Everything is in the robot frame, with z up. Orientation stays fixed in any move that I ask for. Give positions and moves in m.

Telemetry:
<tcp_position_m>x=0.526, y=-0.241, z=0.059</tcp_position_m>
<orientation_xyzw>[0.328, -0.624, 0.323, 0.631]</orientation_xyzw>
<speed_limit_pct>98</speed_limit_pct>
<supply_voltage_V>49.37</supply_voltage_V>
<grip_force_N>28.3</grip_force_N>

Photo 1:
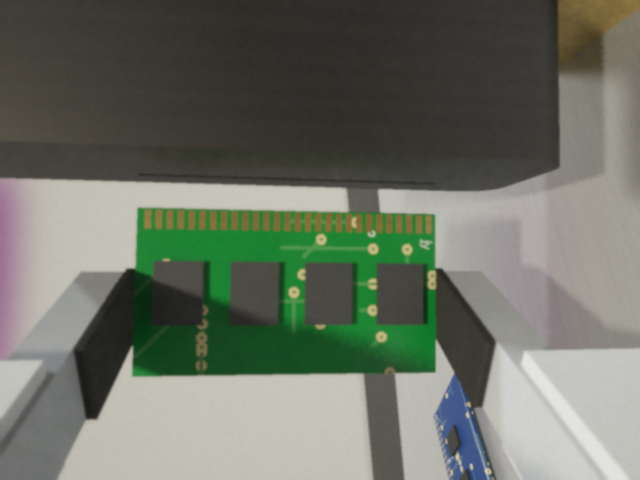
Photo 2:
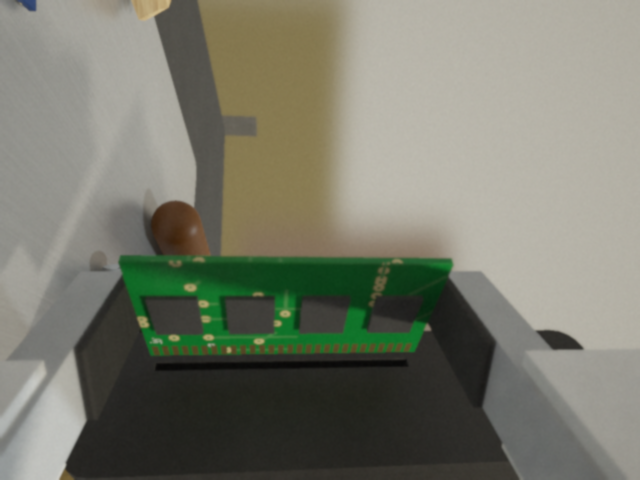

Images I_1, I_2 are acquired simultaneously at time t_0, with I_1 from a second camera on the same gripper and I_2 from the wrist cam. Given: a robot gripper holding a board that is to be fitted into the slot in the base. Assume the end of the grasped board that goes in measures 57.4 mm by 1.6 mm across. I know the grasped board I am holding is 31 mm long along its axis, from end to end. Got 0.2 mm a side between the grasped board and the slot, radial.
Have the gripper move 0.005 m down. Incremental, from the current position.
x=0.000, y=0.000, z=-0.005
